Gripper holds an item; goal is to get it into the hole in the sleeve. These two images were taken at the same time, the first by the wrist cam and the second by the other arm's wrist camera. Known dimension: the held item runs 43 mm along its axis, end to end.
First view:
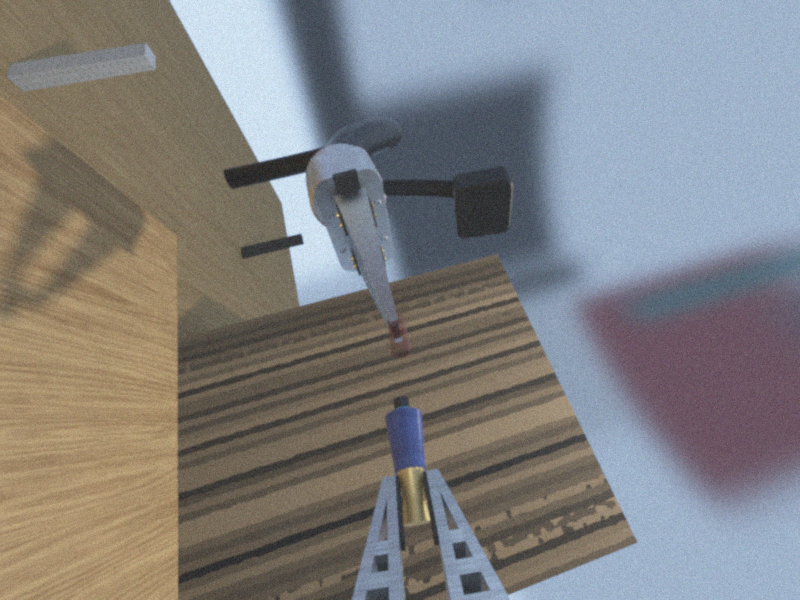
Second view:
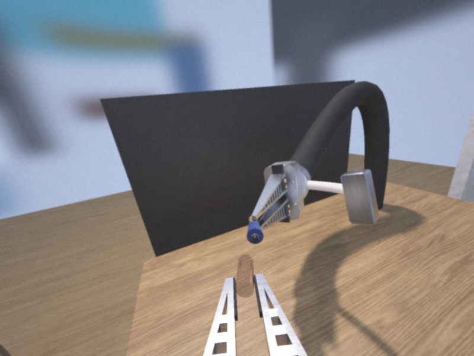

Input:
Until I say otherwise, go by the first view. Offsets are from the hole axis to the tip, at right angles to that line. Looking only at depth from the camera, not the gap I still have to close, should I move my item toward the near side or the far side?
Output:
Toward the far side.
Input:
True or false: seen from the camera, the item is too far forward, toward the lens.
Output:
True
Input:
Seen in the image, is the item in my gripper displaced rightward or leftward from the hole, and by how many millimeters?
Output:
Leftward, 3.0 mm
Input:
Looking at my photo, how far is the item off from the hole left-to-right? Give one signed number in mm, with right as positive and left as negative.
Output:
-3.0 mm
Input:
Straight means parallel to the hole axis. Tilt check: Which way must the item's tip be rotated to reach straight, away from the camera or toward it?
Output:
The tip must be rotated 2° away from the camera.
